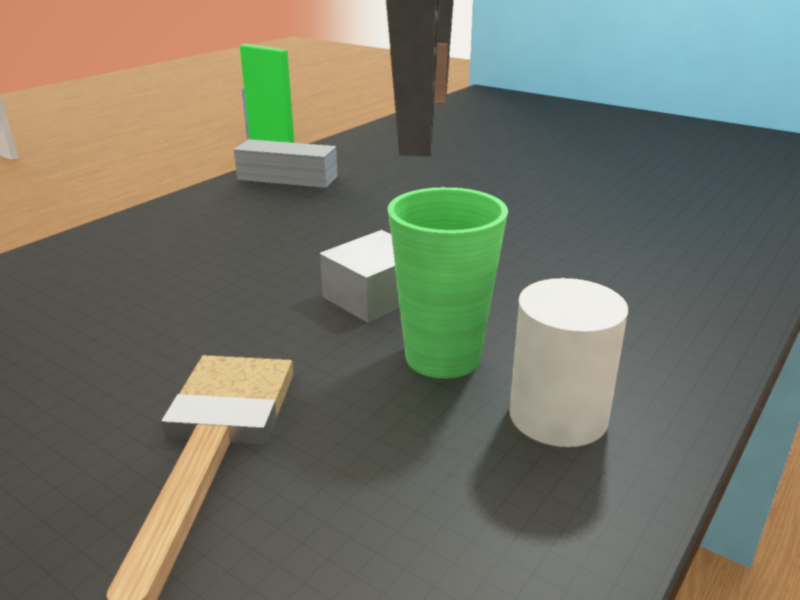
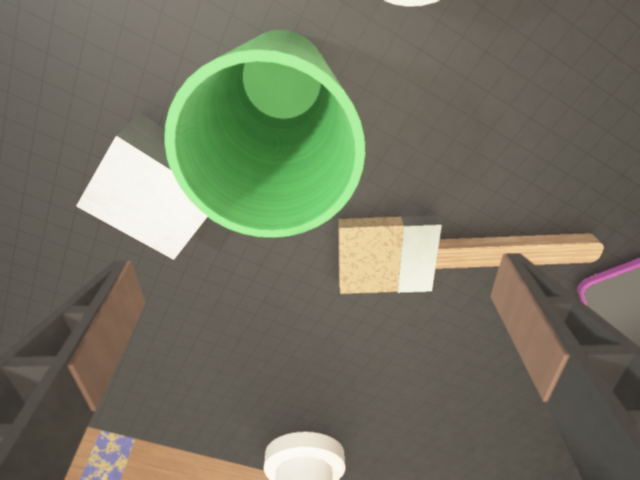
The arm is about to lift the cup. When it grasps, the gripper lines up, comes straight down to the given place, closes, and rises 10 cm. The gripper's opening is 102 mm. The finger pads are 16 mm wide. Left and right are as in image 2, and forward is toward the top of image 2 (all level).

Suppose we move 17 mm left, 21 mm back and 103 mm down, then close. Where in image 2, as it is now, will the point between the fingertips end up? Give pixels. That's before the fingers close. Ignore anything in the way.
(281, 181)

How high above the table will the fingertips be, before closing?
65 mm

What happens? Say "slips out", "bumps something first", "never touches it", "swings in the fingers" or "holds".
slips out

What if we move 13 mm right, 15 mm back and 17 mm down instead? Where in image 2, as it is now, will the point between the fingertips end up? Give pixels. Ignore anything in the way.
(355, 279)

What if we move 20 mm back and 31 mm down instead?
(317, 264)
